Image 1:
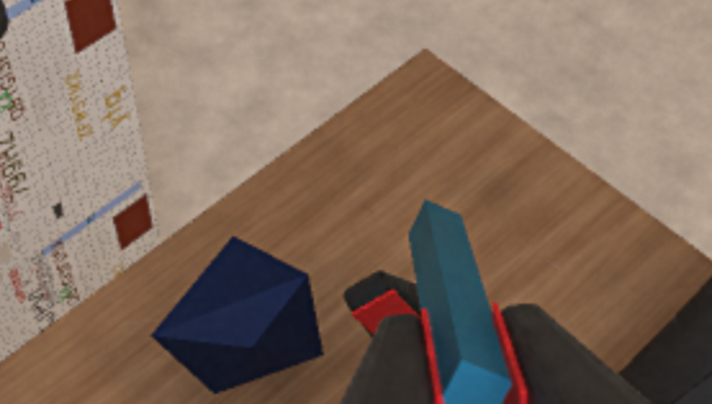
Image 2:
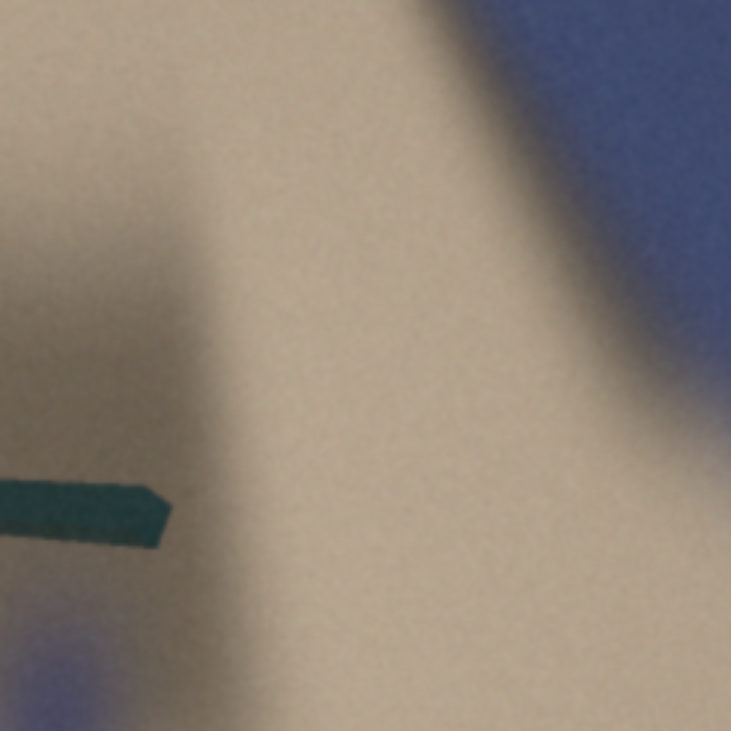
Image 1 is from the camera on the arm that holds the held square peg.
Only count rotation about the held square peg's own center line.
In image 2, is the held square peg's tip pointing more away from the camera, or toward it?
Toward
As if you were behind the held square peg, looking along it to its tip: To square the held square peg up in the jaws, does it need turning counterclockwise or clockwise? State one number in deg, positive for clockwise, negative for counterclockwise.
-29.2
